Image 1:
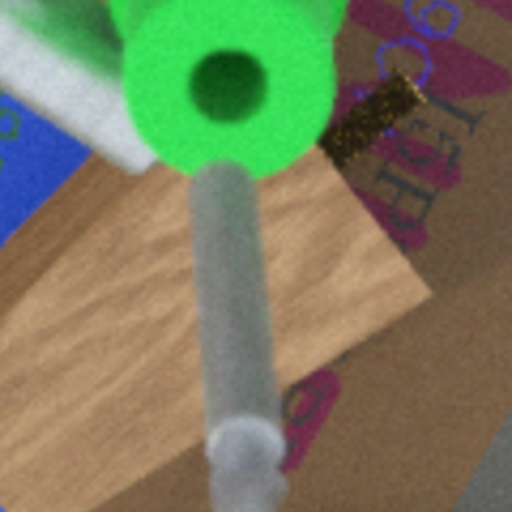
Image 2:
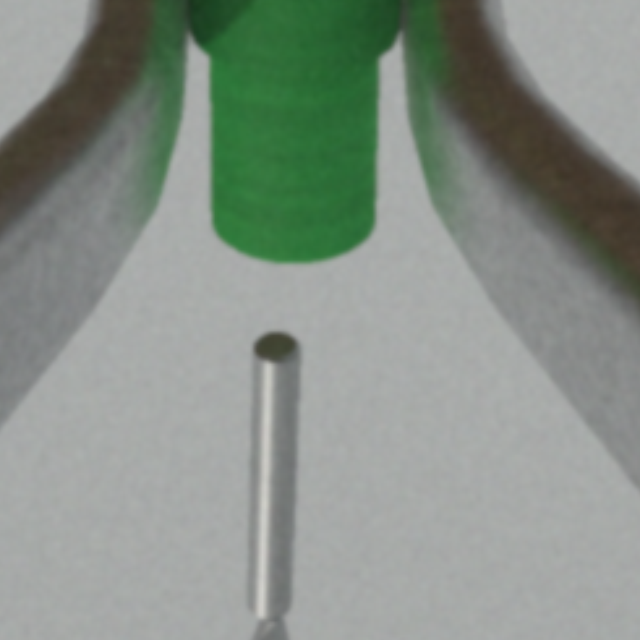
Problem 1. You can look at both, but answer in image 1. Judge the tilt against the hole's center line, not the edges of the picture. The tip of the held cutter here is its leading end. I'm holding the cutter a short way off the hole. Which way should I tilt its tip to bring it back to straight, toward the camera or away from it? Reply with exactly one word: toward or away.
away
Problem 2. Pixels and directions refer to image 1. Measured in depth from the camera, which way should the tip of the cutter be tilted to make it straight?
Away from the camera
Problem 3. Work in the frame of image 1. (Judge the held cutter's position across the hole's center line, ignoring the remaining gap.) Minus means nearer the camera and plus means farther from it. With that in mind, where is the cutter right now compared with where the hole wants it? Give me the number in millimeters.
+1.3 mm
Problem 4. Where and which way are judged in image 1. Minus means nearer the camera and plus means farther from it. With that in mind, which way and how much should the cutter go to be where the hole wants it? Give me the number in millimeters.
-1.3 mm
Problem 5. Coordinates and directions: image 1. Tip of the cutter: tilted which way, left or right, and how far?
2.2° to the left
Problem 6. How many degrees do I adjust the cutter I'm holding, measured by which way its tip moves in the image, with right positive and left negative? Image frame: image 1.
2.2°
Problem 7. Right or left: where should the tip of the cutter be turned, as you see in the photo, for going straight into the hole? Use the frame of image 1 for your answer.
right
